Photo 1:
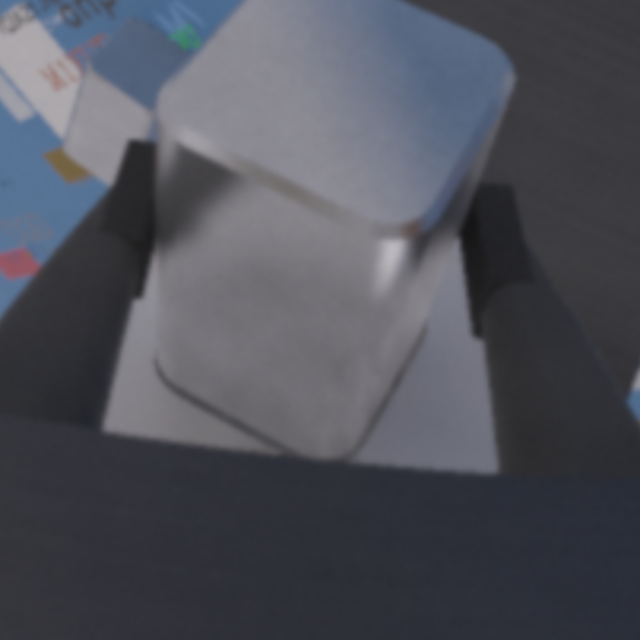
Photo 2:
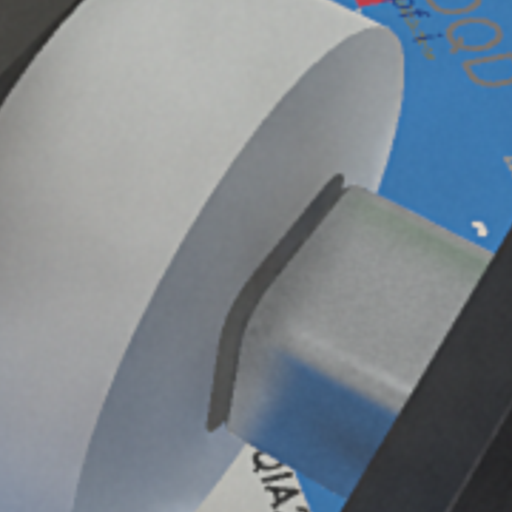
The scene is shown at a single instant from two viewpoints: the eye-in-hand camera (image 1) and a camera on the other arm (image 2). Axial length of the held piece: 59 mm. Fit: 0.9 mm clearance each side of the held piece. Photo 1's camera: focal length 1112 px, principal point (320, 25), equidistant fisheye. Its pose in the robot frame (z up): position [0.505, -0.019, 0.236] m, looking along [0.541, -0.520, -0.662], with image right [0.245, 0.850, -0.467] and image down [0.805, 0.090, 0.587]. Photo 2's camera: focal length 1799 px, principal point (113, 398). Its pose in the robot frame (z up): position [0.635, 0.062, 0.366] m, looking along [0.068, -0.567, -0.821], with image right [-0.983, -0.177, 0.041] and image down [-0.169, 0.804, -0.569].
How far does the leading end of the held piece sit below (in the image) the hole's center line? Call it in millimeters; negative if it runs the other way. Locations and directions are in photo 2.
-0.5

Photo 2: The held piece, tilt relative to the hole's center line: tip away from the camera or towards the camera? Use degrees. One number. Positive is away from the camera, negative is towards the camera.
0

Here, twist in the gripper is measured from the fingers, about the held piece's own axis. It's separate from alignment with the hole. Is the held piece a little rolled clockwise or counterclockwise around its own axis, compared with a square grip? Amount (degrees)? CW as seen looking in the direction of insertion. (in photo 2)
clockwise, 24 degrees

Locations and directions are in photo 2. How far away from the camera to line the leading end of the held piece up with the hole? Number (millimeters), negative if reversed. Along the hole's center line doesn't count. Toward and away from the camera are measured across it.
+0.5

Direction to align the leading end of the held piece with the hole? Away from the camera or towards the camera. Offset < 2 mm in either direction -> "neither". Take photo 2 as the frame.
neither
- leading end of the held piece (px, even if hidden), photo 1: (292, 339)
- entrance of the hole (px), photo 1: (293, 341)
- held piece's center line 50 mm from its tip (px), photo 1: (333, 132)
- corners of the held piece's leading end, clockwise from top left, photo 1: (255, 225), (424, 311), (334, 466), (151, 366)
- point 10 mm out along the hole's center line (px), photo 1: (300, 309)
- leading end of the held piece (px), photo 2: (286, 307)
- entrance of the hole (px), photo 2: (274, 305)
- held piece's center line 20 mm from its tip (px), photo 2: (405, 371)
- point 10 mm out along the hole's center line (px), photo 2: (333, 336)
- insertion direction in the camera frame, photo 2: [-0.83, -0.48, 0.29]
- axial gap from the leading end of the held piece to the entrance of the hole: 1.8 mm
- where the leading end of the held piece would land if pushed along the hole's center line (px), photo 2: (275, 301)
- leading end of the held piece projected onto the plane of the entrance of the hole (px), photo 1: (290, 345)
